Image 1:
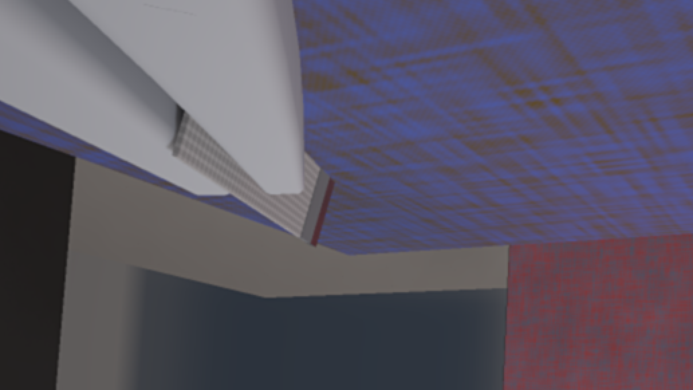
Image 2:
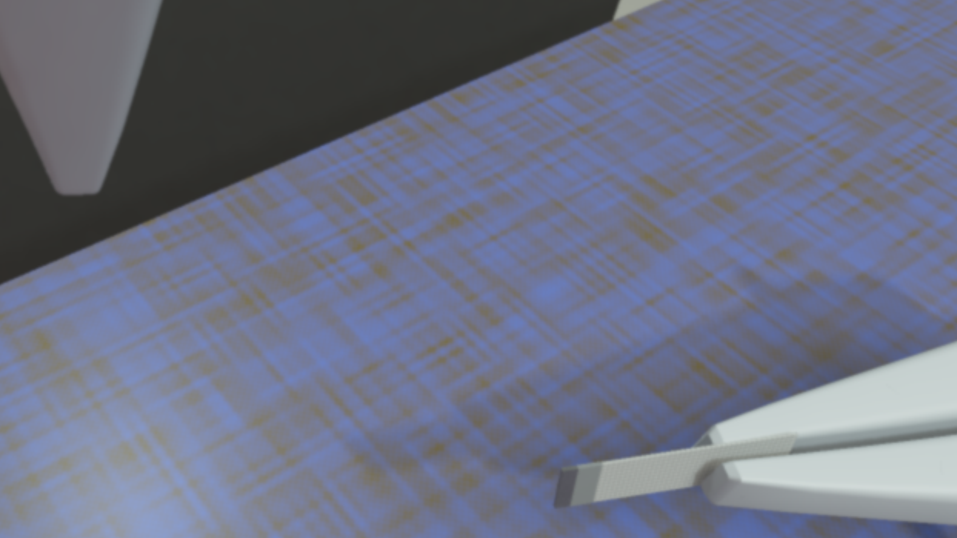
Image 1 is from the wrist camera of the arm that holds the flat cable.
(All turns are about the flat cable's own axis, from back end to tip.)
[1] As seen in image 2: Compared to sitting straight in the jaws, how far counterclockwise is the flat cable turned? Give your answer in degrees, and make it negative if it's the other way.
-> 18
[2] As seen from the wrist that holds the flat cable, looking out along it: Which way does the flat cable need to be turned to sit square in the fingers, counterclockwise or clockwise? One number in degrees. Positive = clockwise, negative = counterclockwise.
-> -18
